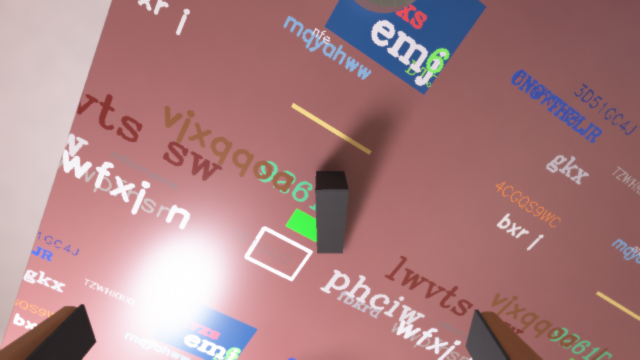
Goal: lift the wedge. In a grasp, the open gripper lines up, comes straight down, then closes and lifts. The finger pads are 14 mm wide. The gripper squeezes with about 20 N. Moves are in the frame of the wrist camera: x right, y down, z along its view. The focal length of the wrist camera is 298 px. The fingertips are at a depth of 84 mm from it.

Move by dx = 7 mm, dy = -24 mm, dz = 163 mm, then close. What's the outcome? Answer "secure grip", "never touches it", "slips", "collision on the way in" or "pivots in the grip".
secure grip

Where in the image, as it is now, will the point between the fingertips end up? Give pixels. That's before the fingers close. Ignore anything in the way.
(314, 201)

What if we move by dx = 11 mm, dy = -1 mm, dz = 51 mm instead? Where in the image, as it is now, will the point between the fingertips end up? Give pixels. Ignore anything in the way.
(319, 268)

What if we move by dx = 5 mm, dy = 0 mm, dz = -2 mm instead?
(296, 328)
